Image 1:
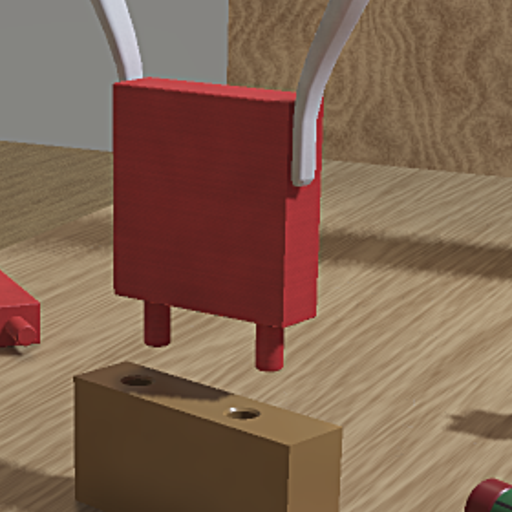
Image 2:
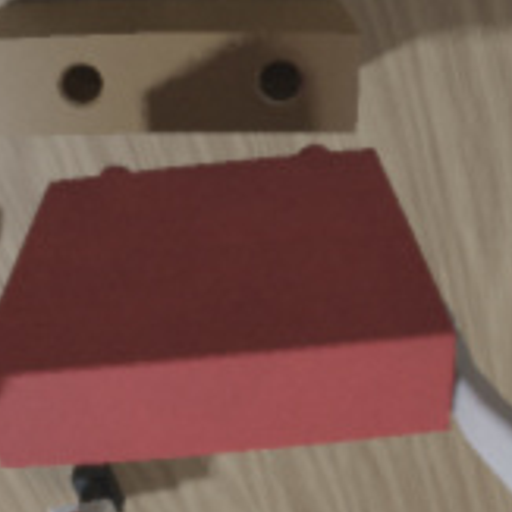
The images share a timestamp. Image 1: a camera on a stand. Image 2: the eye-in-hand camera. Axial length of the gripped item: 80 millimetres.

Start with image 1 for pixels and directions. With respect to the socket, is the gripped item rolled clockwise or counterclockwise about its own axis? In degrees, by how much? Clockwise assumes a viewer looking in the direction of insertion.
counterclockwise, 5.8°
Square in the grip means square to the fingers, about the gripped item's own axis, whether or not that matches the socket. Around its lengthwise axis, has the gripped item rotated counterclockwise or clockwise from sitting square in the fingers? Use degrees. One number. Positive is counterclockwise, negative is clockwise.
6.4
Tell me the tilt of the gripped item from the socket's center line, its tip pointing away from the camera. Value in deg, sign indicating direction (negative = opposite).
-1.0
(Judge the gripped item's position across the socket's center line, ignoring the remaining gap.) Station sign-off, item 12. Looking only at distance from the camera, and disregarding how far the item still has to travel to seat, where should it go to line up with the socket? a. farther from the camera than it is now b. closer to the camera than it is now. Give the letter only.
b
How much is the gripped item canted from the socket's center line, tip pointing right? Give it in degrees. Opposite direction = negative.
0.3
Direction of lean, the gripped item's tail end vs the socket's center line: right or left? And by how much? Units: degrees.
left, 0.3°
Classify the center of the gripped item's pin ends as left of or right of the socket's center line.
right
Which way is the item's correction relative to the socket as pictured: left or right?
Left
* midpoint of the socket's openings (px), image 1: (188, 396)
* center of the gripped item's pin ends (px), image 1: (211, 356)
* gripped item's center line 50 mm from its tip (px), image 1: (214, 192)
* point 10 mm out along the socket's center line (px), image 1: (188, 364)
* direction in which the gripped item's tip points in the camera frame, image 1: [0.01, 0.93, 0.36]
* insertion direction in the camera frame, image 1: [0.01, 0.92, 0.38]
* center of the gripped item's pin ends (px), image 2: (215, 170)
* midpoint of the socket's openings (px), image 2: (180, 82)
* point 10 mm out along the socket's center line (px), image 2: (177, 96)
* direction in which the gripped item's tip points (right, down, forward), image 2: [-0.01, -0.53, 0.85]
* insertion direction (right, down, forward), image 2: [0.00, -0.52, 0.85]
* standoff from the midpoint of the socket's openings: 7.1 mm
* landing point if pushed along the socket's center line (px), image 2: (215, 158)
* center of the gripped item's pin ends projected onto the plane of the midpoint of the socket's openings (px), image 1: (211, 378)
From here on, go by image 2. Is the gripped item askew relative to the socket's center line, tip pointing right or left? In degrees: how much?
left, 1.0°
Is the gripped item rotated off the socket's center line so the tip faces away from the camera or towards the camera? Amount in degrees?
towards, 0.4°
